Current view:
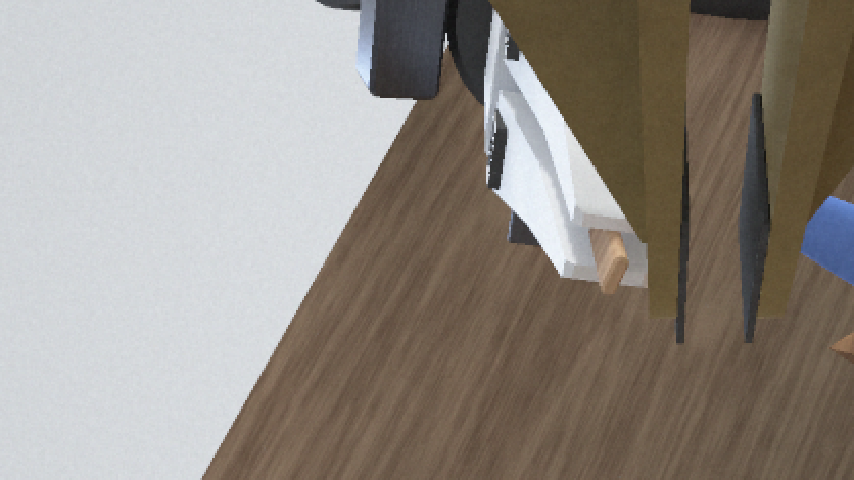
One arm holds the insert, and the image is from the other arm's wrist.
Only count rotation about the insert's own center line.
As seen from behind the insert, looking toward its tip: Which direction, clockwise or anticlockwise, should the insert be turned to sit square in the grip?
Clockwise
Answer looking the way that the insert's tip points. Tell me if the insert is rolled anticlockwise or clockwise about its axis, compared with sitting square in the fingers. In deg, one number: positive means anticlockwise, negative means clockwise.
14
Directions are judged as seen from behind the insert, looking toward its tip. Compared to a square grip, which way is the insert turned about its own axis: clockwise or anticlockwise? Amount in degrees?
Anticlockwise, 14 degrees
